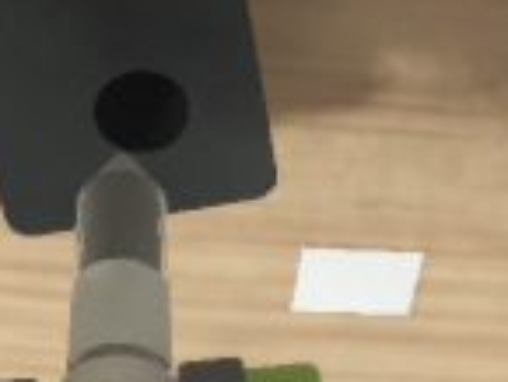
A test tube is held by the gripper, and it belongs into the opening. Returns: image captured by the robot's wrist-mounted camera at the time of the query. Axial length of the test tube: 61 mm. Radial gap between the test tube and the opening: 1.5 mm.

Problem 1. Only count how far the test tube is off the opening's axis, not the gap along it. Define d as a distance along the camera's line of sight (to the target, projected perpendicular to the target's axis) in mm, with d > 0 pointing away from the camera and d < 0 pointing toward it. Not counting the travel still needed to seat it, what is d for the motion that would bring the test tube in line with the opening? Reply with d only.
1.3
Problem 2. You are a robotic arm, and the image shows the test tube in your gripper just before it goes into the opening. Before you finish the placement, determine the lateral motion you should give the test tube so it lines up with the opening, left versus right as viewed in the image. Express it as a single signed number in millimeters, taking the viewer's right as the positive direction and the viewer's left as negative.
+3.0 mm
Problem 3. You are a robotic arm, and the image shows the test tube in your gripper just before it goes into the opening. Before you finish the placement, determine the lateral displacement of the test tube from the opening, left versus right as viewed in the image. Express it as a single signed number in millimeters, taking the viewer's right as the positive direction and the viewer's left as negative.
-3.0 mm
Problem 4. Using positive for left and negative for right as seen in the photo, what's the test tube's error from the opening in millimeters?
+3.0 mm
